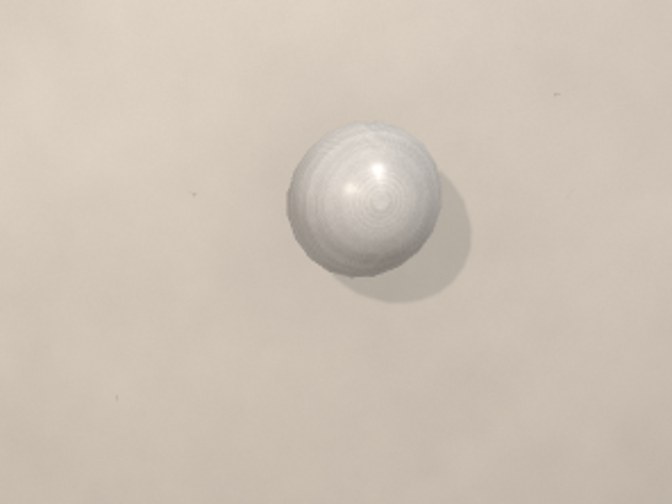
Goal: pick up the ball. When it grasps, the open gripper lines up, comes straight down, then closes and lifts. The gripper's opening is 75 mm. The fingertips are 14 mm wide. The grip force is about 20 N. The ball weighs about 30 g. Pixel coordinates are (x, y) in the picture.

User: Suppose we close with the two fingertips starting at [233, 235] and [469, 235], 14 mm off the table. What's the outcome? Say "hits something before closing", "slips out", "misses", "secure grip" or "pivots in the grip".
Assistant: secure grip
